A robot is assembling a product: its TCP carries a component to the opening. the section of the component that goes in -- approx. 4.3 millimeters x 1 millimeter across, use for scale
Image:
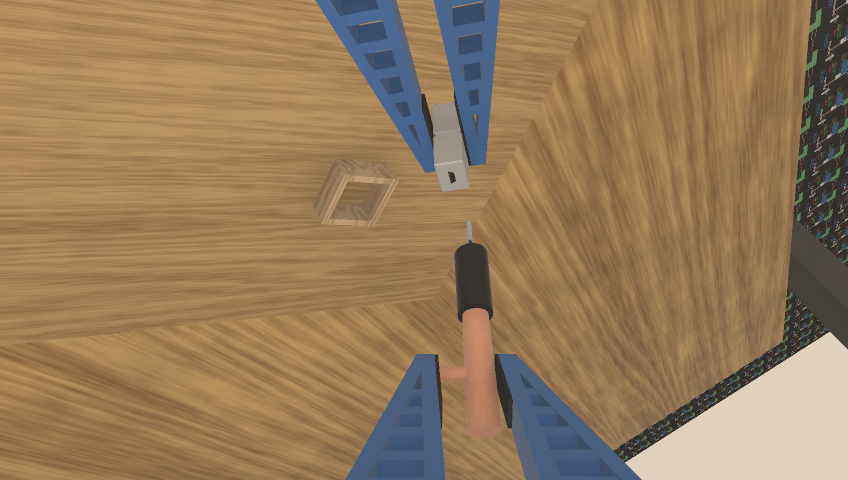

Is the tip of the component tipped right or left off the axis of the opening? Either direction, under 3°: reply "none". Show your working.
Tip at (468, 225)
50 mm back along its center line: (483, 414)
If it were straight, that would be at (481, 414)
The difference has a component of 2.0 px right
At about 4.78 px/mm, that's 2.0 / 4.78 = 0.4 mm
Its tail end leans asin(0.4 / 50) = 0° that way
Answer: none

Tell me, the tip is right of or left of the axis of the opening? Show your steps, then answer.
Tip at (468, 225), opening at (452, 177)
Gap along the axis ≈ 16.8 mm
Pushed straight in, it lands at (465, 174)
Its miss has a component of 13.1 px right
Scale that way ≈ 3.76 px/mm
Offset = 13.1 / 3.76 = 3.5 mm
Answer: Right

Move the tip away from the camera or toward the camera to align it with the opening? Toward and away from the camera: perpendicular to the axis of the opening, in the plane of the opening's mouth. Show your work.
Tip at (468, 225), opening at (452, 177)
Gap along the axis ≈ 16.8 mm
Pushed straight in, it lands at (465, 174)
Its miss has a component of 1.8 px toward the camera
Scale that way ≈ 2.48 px/mm
Offset = 1.8 / 2.48 = 0.7 mm
Answer: Away

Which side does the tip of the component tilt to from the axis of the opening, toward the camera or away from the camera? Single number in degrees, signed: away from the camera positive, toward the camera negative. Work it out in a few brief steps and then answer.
If it were straight, the component would be seen about 53° from end-on
It's seen about 53° from end-on
Its tail end leans 53 - 53 = 0°
Answer: 0

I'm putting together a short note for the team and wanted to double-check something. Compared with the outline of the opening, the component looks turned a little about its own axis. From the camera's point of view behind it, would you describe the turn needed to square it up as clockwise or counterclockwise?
Counterclockwise

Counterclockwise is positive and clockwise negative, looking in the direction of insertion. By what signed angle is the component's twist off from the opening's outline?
-13°
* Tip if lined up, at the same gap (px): (454, 227)
